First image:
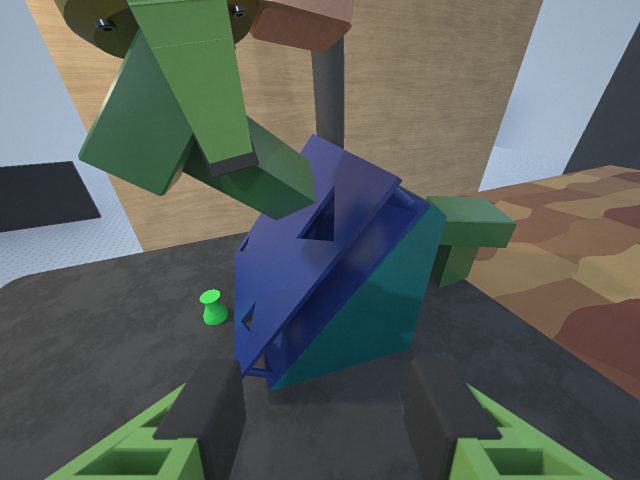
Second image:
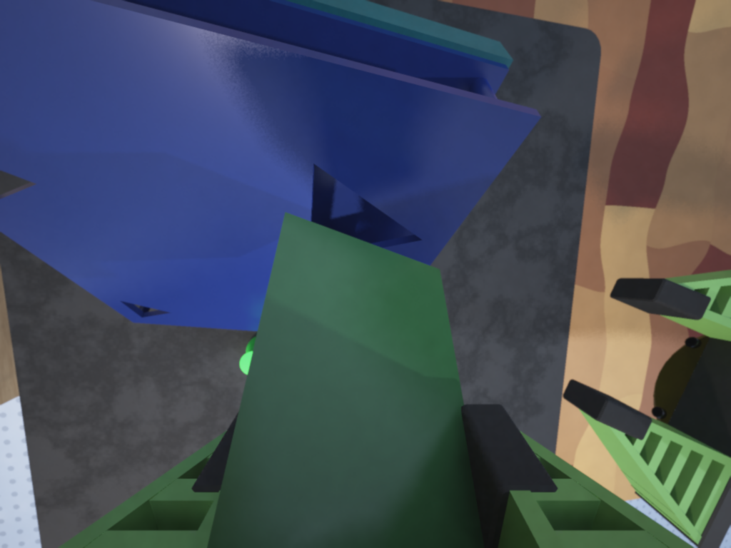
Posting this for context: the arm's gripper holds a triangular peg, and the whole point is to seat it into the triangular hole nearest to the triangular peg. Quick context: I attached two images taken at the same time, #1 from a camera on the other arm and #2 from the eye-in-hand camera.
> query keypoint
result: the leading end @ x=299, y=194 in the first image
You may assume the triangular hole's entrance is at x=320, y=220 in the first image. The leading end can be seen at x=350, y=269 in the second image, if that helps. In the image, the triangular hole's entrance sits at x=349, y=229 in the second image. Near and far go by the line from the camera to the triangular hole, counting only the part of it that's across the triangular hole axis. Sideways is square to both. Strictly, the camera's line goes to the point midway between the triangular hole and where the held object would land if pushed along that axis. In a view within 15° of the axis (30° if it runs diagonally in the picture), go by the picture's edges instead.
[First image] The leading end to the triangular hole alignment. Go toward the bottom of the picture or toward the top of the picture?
Down

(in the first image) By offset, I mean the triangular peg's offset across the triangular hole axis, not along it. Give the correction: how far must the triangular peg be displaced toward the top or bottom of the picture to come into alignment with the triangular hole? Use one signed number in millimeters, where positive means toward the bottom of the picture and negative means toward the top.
+7 mm

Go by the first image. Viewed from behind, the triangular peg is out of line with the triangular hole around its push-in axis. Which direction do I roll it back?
Clockwise

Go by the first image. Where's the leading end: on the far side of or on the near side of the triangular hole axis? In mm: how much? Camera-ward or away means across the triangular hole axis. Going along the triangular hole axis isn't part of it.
1 mm to the near side

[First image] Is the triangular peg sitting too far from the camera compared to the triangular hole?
No

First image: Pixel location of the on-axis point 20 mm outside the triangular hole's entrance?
x=293, y=205

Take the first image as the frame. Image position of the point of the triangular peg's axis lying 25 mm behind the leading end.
x=260, y=170

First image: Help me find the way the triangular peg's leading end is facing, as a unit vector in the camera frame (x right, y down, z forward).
[0.76, 0.40, 0.51]

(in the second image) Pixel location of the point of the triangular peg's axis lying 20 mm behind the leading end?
x=347, y=343

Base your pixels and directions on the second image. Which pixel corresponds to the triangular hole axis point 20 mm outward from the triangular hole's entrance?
x=347, y=281

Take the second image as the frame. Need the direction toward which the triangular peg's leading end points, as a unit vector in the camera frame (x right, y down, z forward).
[0.00, -0.85, 0.53]

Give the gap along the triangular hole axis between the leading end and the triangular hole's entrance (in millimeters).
20

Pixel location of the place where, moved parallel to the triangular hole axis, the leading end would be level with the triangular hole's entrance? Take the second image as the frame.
x=352, y=214

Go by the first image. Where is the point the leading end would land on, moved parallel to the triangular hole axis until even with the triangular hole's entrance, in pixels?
x=326, y=211
